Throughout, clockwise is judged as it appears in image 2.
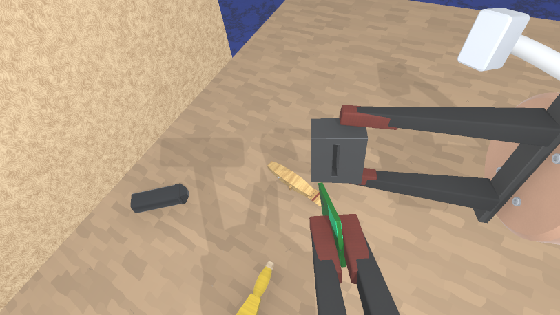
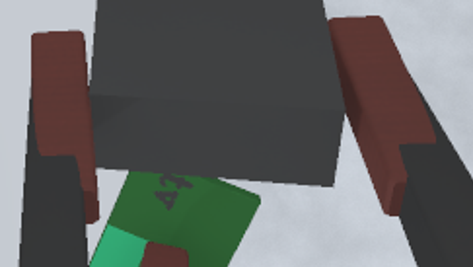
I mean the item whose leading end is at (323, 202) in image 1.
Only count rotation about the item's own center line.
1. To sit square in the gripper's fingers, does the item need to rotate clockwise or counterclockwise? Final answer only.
Counterclockwise
